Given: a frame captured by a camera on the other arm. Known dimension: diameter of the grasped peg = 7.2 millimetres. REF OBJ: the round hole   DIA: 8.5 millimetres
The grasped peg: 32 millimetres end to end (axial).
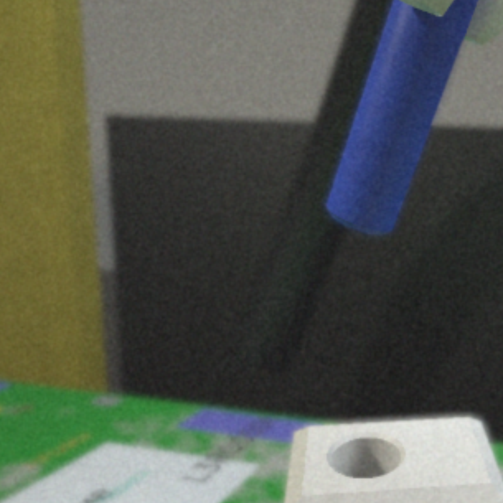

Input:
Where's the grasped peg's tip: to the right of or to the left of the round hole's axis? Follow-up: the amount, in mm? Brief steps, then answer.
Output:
Leading end at (357, 223), round hole at (366, 453)
Gap along the axis ≈ 28.6 mm
Pushed straight in, it lands at (366, 454)
Its miss has a component of 0.7 px to the right
Scale that way ≈ 8.25 px/mm
Offset = 0.7 / 8.25 = 0.1 mm
So: right, 0.1 mm
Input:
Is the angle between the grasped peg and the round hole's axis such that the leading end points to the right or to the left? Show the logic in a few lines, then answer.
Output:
Leading end at (357, 223)
10 mm back along its center line: (391, 128)
If it were straight, that would be at (353, 121)
The difference has a component of 37.2 px to the right
At about 10.37 px/mm, that's 37.2 / 10.37 = 3.6 mm
Its tail end leans asin(3.6 / 10) = 21° that way, so its leading end points to the left
So: left
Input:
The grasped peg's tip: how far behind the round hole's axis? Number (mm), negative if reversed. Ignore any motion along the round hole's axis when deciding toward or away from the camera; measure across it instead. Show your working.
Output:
Leading end at (357, 223), round hole at (366, 453)
Gap along the axis ≈ 28.6 mm
Pushed straight in, it lands at (366, 454)
Its miss has a component of 1.0 px toward the viewer
Scale that way ≈ 4.85 px/mm
Offset = 1.0 / 4.85 = 0.2 mm
So: -0.2
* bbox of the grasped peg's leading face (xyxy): [330, 212, 383, 235]
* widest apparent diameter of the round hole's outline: 70 px
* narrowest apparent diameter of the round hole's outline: 41 px
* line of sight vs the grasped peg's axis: 77 degrees
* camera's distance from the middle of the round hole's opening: 7.7 cm
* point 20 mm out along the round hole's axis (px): (359, 301)
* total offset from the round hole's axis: 0.2 mm
